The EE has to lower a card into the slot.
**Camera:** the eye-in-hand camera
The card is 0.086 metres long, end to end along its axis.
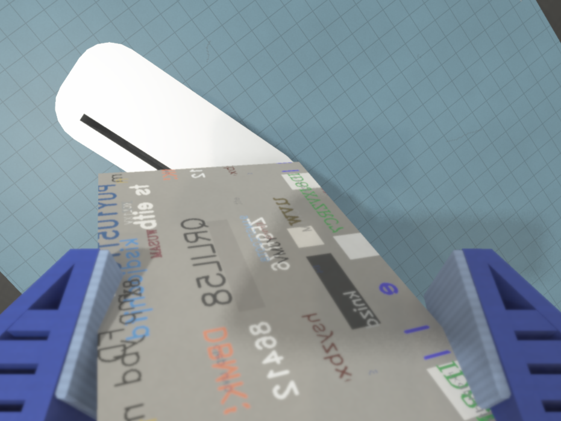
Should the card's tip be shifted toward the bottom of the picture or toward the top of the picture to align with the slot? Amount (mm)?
down, 0.1 mm
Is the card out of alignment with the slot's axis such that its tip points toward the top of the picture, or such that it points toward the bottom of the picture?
up
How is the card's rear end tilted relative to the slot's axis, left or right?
right
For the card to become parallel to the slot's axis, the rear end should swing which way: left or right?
left
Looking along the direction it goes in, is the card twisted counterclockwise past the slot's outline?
Yes.
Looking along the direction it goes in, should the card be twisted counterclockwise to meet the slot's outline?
No.
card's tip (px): (206, 168)
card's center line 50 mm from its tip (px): (266, 298)
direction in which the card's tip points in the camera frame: [-0.33, -0.55, 0.77]
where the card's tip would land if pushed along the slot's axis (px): (207, 169)
